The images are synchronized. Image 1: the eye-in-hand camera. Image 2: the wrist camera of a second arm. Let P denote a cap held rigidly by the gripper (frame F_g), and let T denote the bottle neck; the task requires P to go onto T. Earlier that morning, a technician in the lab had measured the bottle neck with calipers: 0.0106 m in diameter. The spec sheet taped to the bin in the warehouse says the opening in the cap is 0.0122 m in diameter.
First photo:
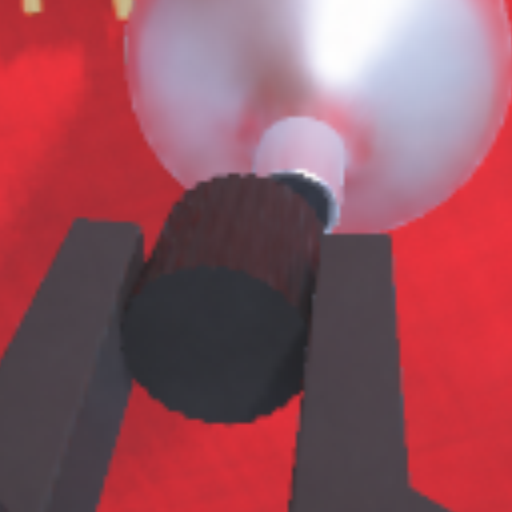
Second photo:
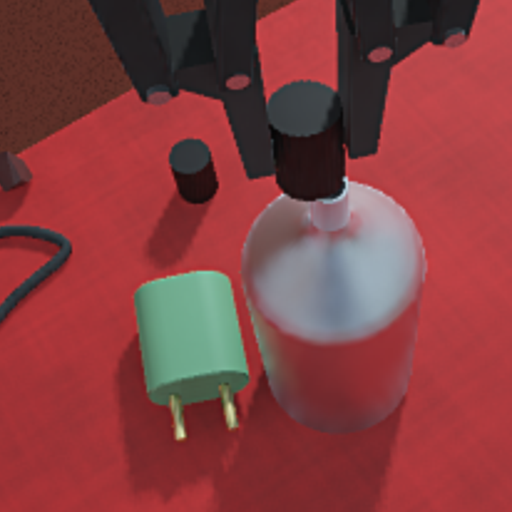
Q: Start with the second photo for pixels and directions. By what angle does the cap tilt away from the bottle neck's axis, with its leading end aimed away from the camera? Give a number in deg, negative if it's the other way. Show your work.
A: If it were straight, the cap would be seen about 33° from end-on
It's seen about 39° from end-on
Its rear end leans 39 - 33 = 6° farther from the camera, so its leading end points closer to the camera
=> -6
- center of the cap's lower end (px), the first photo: [245, 245]
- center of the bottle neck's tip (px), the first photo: [291, 210]
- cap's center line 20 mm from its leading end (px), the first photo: [221, 328]
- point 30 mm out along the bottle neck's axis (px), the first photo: [265, 357]
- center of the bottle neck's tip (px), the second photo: [328, 185]
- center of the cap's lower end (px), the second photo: [310, 173]
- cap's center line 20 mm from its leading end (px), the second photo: [304, 119]
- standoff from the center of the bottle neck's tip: 7.7 mm
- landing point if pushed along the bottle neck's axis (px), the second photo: [312, 190]
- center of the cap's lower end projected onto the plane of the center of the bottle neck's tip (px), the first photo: [252, 212]
